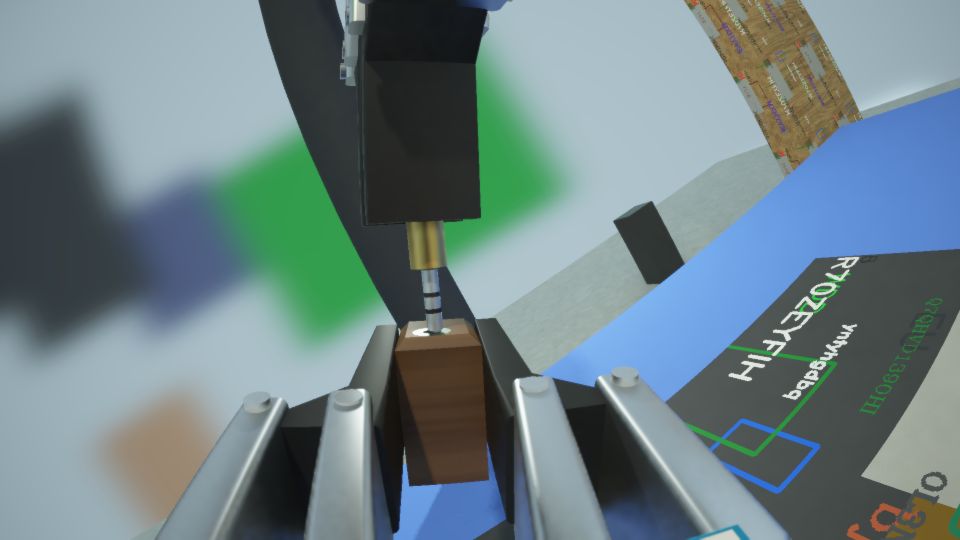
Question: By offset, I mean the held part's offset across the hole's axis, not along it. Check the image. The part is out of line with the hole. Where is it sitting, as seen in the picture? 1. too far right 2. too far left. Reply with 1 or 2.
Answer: 1
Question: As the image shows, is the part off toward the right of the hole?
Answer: Yes
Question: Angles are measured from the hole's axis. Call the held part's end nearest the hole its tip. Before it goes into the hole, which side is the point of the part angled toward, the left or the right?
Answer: It's angled toward the right.
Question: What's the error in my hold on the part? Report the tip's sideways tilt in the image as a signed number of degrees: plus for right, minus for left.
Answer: 2°
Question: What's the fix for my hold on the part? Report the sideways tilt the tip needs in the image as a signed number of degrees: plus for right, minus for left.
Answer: -2°
